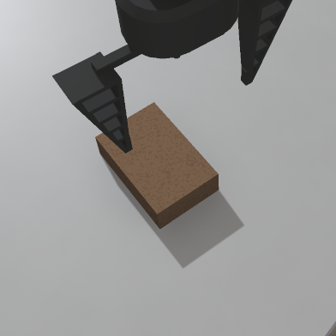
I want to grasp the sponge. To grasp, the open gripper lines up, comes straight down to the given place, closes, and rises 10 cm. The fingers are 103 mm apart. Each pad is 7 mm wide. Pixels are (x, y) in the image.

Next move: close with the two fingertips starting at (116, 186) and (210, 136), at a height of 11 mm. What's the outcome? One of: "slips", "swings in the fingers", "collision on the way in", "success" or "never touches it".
success
